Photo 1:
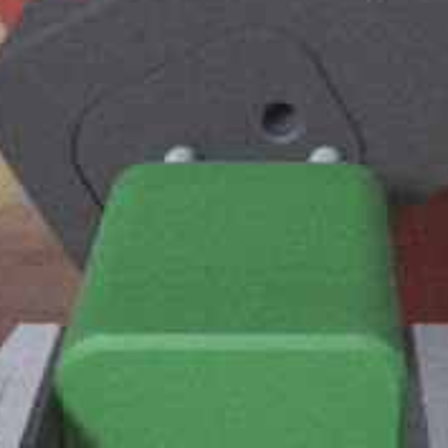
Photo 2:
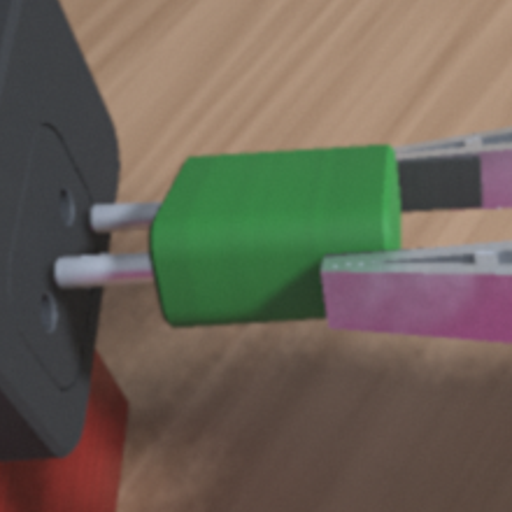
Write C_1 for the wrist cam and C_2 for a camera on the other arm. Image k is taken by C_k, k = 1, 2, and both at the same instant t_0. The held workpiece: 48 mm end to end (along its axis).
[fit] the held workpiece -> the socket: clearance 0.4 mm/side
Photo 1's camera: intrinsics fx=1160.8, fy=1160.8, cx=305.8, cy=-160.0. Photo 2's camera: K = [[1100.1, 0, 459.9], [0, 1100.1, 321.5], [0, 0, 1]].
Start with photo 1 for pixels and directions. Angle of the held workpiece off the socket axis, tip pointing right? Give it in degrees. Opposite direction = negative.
0
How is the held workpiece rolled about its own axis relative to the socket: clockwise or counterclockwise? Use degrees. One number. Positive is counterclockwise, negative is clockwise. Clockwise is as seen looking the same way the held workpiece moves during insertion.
-29
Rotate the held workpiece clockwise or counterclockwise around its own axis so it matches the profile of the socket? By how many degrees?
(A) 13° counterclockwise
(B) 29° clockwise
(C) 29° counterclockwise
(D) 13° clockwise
C
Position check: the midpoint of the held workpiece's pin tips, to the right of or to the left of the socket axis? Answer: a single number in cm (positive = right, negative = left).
0.48
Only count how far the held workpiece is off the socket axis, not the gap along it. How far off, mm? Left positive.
-4.8 mm
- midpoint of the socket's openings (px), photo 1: x=218, y=153
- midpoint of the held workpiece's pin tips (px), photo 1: x=254, y=160
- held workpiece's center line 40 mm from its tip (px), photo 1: x=236, y=362
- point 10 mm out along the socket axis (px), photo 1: x=212, y=192
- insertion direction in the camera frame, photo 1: [0.00, -0.23, 0.97]
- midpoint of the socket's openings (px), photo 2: x=58, y=257
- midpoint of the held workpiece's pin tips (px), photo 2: x=76, y=245
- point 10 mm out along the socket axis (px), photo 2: x=126, y=253
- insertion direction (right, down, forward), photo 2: [-1.00, 0.06, 0.00]
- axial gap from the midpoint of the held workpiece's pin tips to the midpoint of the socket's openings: 0.13 cm
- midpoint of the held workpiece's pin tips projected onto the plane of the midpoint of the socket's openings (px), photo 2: x=68, y=245
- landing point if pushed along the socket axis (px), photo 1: x=254, y=155
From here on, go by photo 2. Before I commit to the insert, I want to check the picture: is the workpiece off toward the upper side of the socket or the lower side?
It's off toward the upper side in the picture.
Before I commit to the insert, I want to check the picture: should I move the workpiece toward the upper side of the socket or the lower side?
Move it toward the lower side in the picture.
